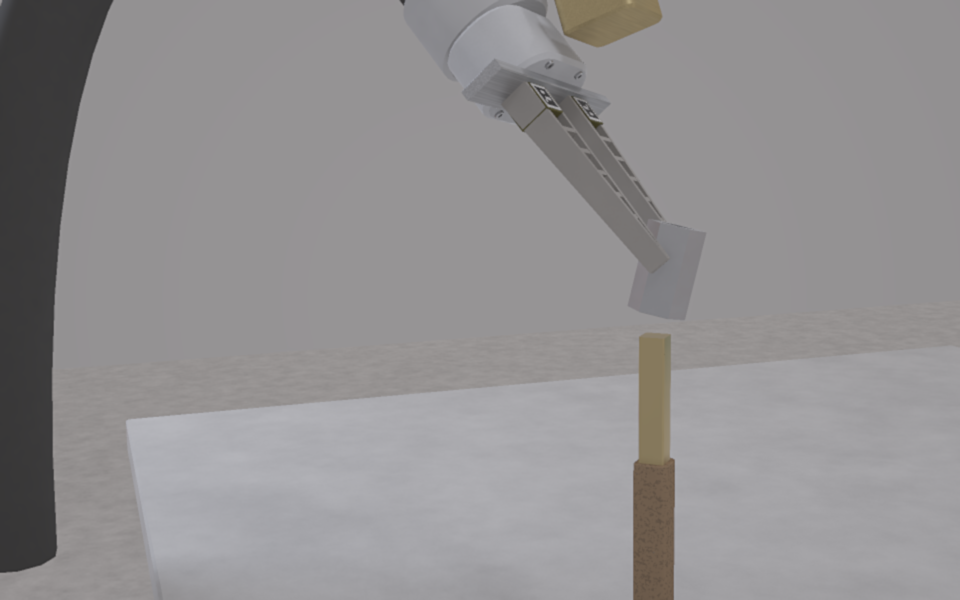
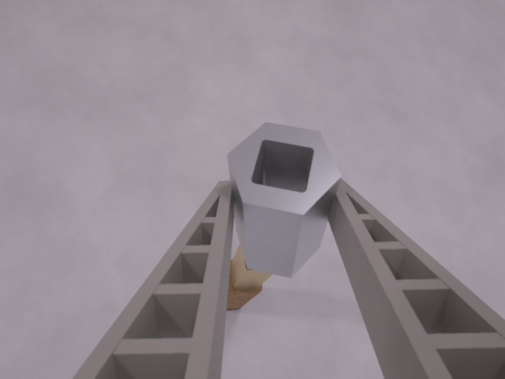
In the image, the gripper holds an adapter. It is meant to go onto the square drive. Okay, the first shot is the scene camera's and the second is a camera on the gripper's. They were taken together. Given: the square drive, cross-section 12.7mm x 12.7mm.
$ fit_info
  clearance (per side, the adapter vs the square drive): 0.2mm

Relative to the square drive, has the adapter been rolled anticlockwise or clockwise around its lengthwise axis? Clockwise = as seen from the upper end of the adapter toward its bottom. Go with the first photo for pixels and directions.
clockwise
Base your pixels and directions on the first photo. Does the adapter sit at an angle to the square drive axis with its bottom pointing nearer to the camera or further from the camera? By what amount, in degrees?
nearer, 3.2°
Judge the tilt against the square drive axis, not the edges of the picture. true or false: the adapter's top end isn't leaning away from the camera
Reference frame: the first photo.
false
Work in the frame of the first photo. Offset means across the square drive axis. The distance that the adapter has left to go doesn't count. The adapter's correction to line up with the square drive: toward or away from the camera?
Away
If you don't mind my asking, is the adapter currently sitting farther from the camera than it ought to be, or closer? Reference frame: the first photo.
closer
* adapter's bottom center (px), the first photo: [655, 313]
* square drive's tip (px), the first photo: [655, 335]
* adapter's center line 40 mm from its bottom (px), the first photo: [675, 231]
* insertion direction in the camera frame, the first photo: [0.02, 0.99, 0.15]
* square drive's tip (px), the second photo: [262, 250]
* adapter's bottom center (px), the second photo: [277, 238]
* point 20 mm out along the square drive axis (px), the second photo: [271, 237]
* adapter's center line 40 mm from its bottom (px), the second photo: [282, 171]
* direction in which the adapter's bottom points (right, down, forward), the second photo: [0.02, 0.51, 0.86]
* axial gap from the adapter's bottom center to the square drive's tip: 11.3 mm
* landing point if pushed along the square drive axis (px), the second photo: [271, 246]
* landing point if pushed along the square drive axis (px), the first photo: [655, 336]
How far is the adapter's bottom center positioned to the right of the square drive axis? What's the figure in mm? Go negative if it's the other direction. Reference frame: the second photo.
3.3
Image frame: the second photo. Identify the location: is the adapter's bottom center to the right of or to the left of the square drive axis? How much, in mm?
right, 3.3 mm
